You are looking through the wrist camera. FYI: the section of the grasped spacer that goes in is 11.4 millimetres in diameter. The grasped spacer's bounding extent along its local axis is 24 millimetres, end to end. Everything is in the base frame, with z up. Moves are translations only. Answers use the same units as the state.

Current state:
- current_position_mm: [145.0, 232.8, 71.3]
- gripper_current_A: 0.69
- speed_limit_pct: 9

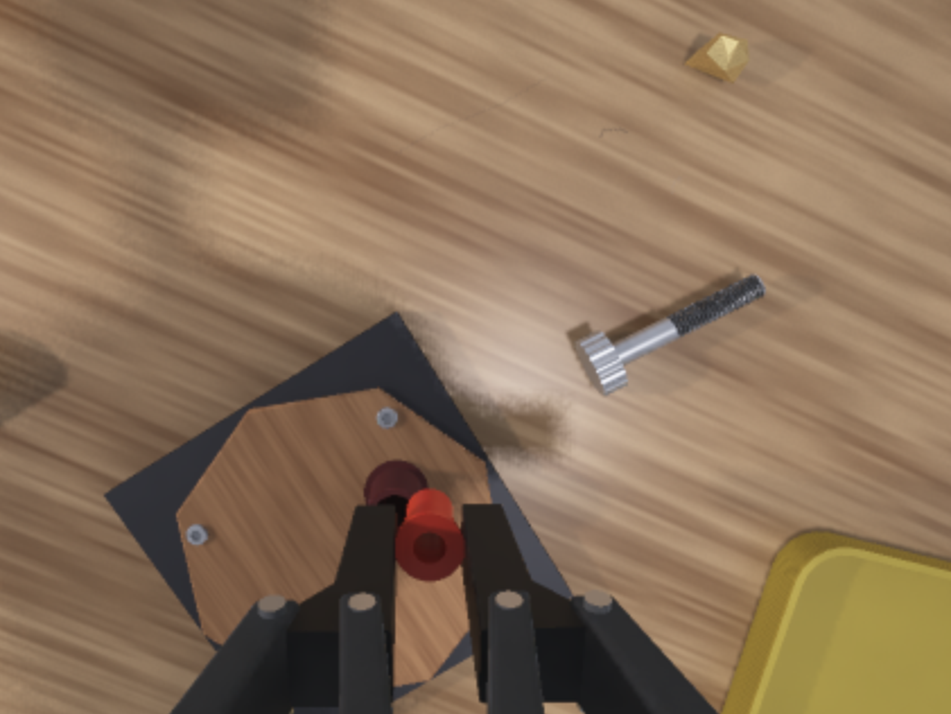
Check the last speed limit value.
9%
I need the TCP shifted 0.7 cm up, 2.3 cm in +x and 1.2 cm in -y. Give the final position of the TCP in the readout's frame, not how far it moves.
[168.0, 220.8, 78.3]
